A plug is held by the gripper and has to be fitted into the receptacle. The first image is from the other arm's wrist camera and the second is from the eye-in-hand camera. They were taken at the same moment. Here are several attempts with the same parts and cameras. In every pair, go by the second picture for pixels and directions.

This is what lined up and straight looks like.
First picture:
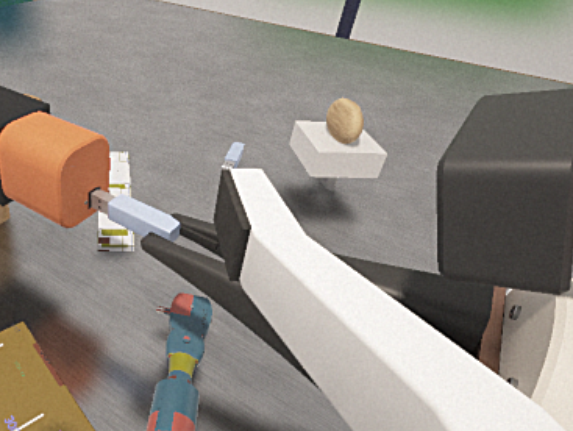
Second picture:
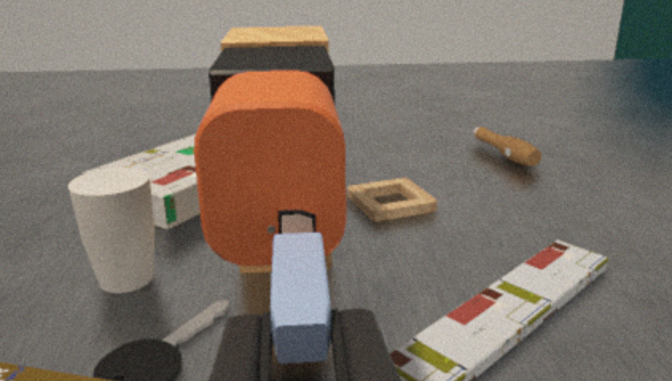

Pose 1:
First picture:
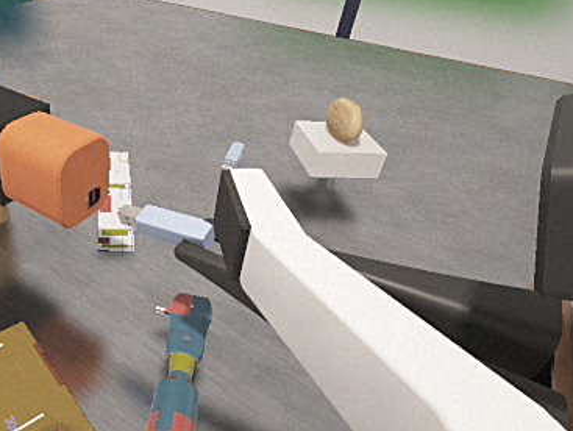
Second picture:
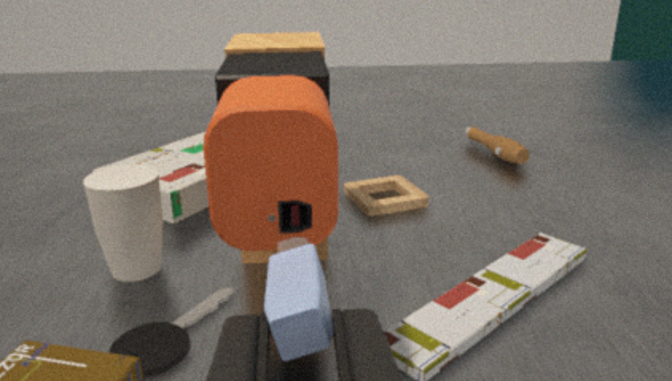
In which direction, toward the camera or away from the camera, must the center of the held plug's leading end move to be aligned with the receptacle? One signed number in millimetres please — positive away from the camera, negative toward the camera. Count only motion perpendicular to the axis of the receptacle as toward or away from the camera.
-1.8
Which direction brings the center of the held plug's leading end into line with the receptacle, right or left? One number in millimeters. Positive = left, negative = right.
0.0
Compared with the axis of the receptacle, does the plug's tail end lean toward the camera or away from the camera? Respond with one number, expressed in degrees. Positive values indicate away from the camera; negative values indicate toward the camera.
-10
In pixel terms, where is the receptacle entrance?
(295, 216)
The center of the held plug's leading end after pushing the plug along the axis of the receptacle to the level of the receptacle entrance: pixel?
(295, 222)
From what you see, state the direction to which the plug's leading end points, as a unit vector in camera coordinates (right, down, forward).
[-0.07, -0.21, 0.98]
